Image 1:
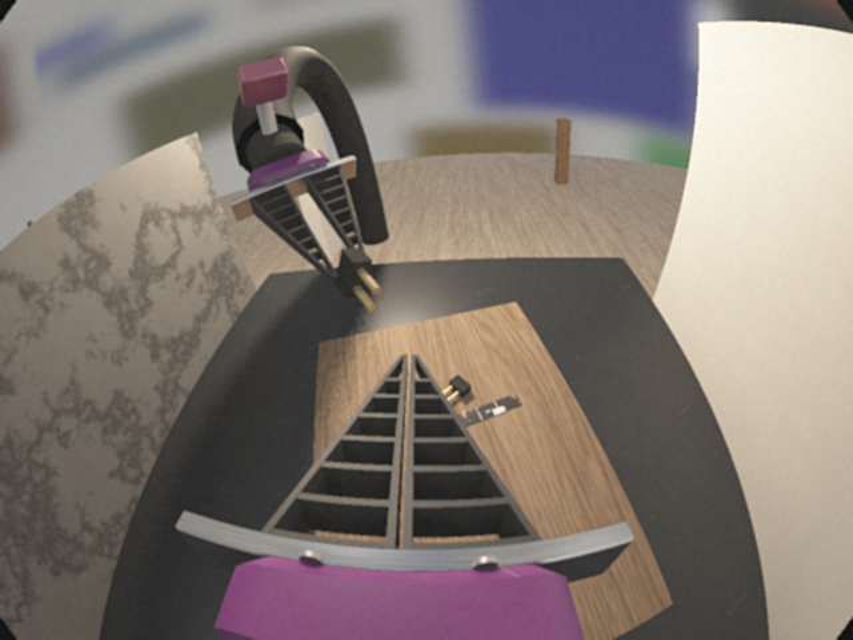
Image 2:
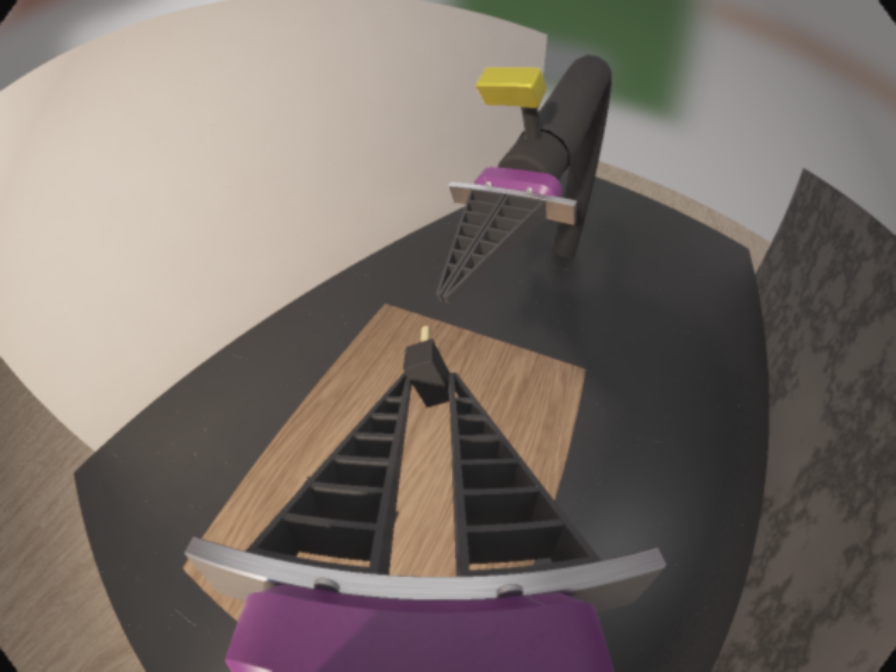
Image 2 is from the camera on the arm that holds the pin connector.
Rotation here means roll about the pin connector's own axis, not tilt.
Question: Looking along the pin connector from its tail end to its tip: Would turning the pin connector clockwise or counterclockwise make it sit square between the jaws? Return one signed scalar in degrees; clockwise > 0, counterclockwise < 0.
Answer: 23
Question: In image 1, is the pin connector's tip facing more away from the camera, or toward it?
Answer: Toward
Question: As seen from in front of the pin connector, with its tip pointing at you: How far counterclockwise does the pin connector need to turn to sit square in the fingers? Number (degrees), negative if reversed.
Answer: 23
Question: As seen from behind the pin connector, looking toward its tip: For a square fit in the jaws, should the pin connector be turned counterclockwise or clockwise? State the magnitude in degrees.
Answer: Clockwise, 23°
